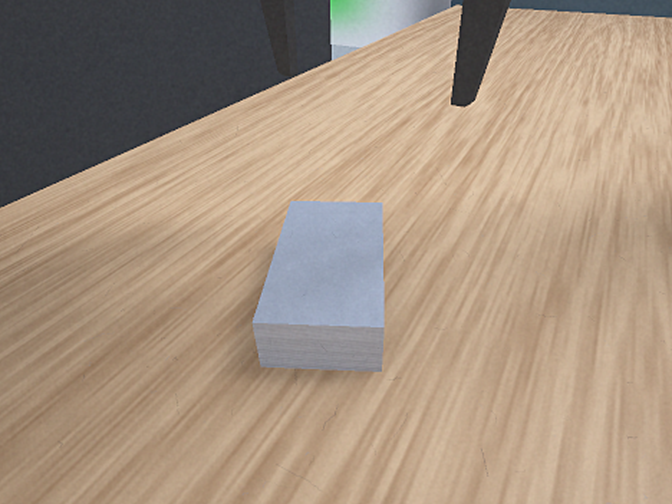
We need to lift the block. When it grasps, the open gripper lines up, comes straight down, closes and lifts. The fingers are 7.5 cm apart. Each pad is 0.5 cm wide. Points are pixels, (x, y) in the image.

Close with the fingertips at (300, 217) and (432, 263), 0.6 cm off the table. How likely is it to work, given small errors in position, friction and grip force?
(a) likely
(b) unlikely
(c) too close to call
b
